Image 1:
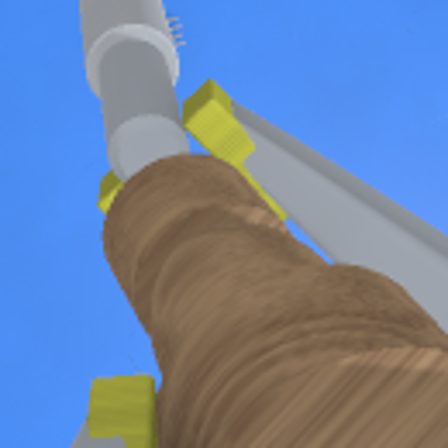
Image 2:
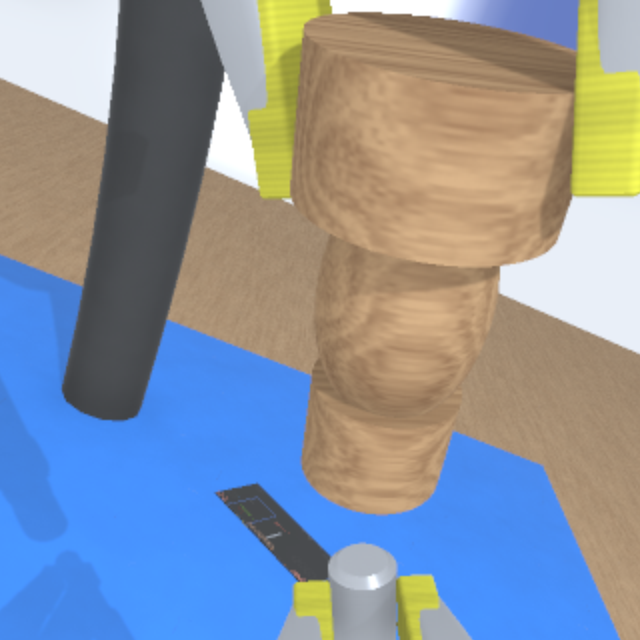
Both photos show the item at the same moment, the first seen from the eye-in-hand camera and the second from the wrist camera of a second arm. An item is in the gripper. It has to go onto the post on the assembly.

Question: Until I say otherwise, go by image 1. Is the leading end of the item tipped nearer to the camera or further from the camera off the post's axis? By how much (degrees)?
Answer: 2° nearer
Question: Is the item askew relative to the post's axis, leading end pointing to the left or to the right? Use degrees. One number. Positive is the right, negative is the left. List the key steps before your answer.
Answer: Leading end at (180, 226)
50 mm back along its center line: (293, 389)
If it were straight, that would be at (219, 401)
The difference has a component of 75.4 px to the right
At about 7.52 px/mm, that's 75.4 / 7.52 = 10.0 mm
Its rear end leans asin(10.0 / 50) = 12° that way, so its leading end points to the left
So: -12
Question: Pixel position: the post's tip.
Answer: (149, 156)
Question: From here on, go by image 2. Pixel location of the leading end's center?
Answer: (369, 467)
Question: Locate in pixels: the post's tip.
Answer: (362, 559)
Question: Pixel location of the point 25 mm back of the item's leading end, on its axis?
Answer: (392, 358)
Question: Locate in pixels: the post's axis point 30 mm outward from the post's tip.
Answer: (360, 443)
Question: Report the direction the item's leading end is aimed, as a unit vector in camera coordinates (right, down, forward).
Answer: [-0.11, 0.74, 0.66]
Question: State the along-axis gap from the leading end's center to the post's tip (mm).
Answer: 26.2
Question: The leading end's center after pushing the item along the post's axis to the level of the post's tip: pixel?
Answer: (370, 568)
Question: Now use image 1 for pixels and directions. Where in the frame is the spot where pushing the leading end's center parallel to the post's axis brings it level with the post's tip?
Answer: (166, 161)
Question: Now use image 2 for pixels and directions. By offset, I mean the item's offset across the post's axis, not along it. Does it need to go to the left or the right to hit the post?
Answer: left
